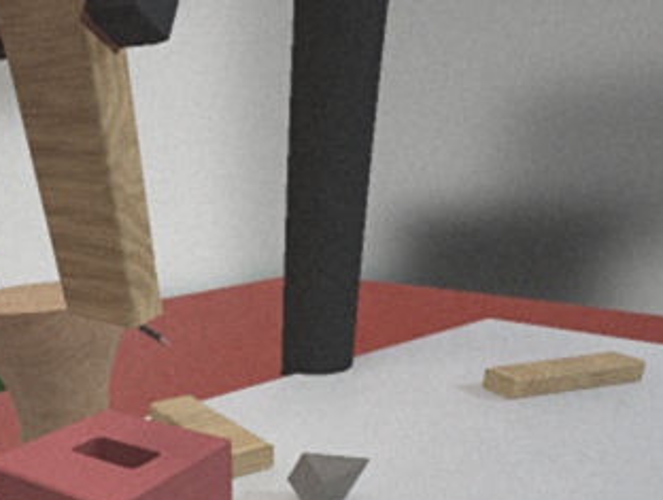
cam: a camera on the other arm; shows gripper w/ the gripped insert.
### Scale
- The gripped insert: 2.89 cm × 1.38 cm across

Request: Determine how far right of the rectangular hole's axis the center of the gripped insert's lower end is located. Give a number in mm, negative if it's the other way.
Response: 4

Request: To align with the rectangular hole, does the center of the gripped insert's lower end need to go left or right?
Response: Left

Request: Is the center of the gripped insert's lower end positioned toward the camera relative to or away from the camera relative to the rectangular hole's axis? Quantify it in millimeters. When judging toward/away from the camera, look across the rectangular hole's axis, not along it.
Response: 2 mm away

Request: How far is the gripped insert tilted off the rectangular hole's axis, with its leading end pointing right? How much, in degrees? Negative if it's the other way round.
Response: 4.7

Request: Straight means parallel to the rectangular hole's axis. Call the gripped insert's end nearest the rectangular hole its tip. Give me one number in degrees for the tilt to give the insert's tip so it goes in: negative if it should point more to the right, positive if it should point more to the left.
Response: +4.7°

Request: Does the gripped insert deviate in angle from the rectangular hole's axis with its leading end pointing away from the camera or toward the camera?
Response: Away

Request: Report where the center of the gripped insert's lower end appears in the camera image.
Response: x=113, y=311

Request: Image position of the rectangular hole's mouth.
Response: x=115, y=451

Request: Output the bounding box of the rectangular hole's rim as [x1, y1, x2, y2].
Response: [67, 435, 164, 470]

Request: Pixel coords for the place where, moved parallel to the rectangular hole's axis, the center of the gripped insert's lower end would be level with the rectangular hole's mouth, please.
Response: x=128, y=447

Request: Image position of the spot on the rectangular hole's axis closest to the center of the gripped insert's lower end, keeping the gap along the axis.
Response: x=98, y=314

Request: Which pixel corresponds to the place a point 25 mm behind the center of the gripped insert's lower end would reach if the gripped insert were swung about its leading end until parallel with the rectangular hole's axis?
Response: x=103, y=217
